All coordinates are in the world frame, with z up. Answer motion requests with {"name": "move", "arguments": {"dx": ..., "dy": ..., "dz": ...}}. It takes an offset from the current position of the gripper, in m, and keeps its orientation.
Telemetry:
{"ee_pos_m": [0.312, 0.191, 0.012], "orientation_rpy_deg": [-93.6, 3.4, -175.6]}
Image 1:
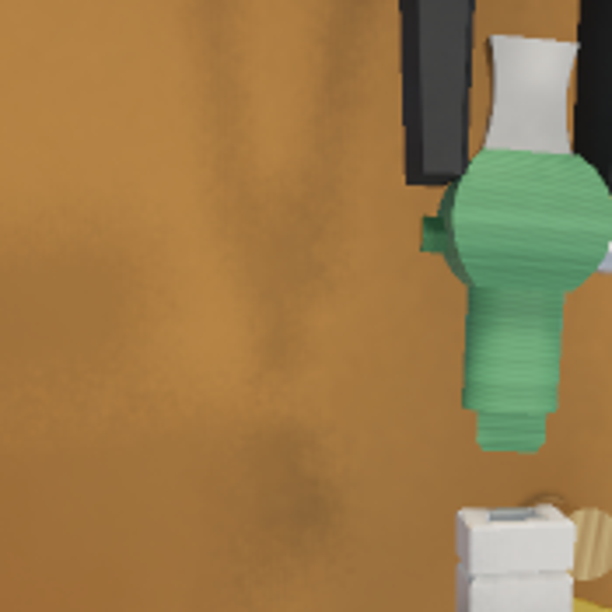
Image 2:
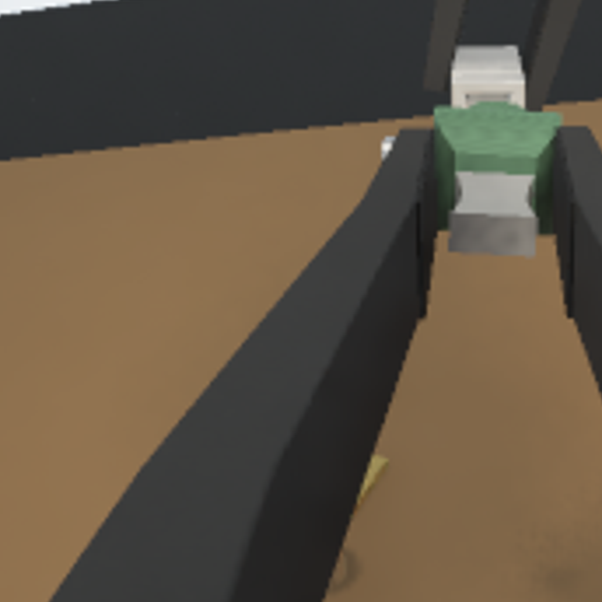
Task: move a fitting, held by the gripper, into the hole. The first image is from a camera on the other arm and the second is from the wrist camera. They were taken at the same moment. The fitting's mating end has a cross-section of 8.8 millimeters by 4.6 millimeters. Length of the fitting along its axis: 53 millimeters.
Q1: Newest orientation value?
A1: [-93.6, 3.4, -175.6]
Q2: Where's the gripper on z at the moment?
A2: 0.012 m
